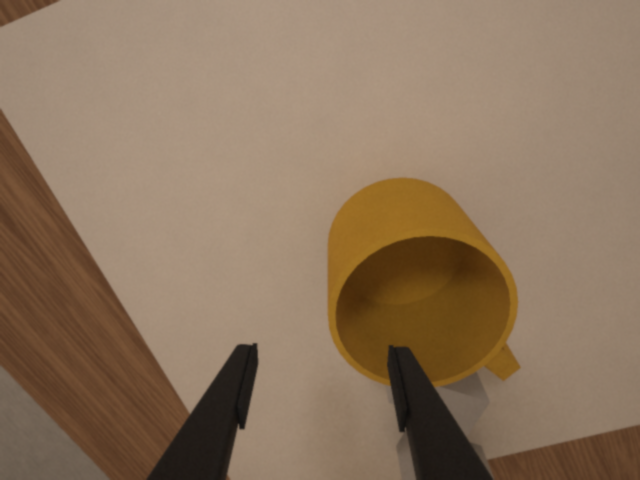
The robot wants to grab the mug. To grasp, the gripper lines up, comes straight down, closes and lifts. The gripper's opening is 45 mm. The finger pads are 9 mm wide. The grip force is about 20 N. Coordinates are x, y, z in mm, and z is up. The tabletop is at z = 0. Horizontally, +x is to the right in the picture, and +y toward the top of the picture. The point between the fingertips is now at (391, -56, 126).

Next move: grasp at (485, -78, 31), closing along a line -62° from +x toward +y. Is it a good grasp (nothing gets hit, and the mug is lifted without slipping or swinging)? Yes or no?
No
